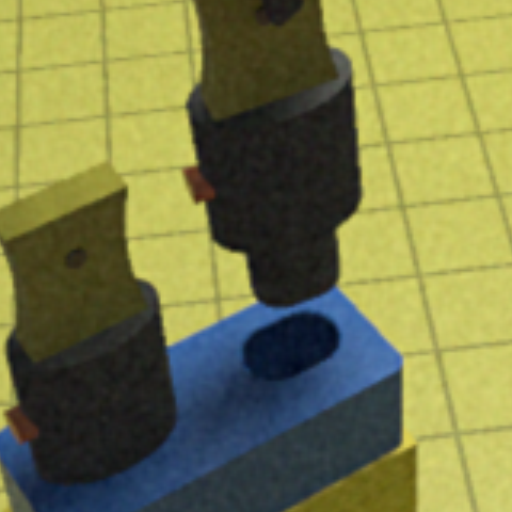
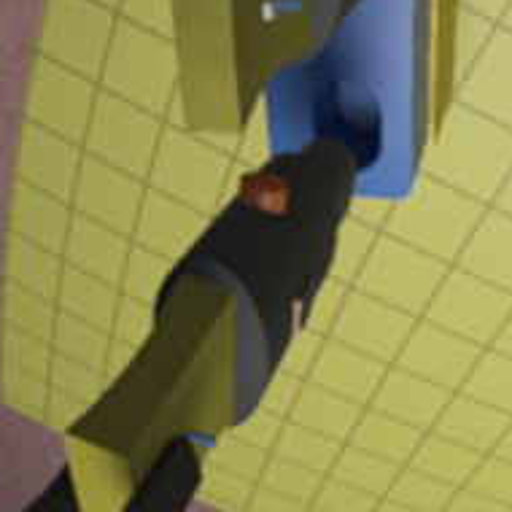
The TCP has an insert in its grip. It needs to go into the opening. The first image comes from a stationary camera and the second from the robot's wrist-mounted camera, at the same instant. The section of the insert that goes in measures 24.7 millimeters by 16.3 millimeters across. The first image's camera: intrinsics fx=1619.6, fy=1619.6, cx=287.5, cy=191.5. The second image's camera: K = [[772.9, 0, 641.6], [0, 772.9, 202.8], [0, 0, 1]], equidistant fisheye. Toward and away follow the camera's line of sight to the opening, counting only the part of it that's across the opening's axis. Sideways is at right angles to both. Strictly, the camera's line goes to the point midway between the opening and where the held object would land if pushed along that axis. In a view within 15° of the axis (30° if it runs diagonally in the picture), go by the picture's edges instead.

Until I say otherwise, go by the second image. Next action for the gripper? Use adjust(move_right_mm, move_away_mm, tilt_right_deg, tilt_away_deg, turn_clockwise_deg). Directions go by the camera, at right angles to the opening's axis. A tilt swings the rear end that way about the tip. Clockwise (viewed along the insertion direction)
adjust(-1.5, -2.9, 5, 2, -11)

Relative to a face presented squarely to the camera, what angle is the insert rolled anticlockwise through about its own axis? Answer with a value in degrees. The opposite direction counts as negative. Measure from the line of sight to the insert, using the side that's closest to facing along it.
+24

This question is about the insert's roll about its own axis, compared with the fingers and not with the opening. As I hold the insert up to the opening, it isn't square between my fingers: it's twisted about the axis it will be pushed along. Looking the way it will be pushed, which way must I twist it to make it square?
Counterclockwise

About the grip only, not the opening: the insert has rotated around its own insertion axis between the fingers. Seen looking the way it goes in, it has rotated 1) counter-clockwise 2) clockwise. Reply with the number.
2
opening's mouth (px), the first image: (290, 344)
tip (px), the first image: (296, 280)
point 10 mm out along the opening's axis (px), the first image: (288, 319)
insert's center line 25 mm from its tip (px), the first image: (287, 218)
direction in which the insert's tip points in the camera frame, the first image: [0.09, 0.66, 0.74]
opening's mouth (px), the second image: (346, 128)
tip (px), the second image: (326, 179)
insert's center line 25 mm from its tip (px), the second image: (292, 225)
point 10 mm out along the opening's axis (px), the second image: (337, 144)
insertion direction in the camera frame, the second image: [-0.09, -0.52, 0.85]
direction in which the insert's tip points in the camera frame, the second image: [-0.04, -0.45, 0.89]
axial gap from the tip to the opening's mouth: 23.0 mm
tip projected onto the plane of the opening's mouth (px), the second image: (347, 138)
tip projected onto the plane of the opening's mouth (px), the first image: (300, 338)
